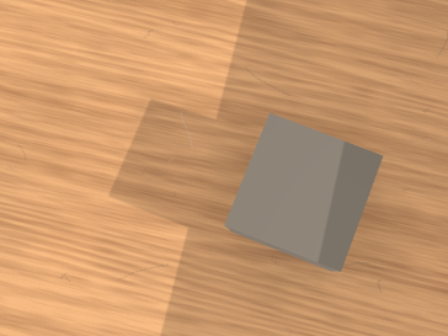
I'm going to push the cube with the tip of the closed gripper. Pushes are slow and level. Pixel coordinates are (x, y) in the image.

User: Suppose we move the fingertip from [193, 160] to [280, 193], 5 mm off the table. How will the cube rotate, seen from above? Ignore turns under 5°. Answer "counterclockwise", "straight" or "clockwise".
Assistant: straight
